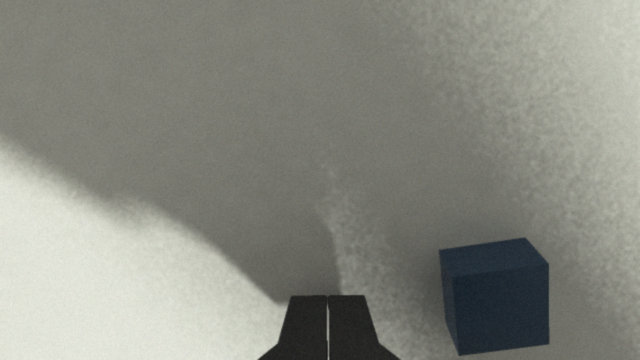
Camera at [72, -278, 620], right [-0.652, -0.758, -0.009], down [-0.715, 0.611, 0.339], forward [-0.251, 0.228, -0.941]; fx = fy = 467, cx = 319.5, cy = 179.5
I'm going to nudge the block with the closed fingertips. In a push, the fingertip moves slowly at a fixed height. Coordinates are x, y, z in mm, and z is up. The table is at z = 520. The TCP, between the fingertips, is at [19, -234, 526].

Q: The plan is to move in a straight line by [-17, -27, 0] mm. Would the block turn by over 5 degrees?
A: No
